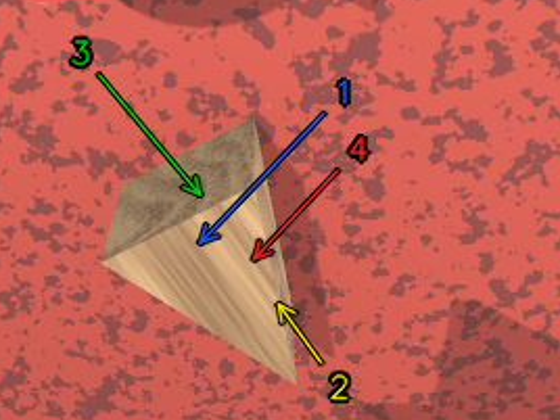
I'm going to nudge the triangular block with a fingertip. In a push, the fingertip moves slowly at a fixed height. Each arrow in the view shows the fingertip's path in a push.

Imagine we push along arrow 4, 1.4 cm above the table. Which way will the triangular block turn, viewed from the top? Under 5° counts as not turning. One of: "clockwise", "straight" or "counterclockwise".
clockwise
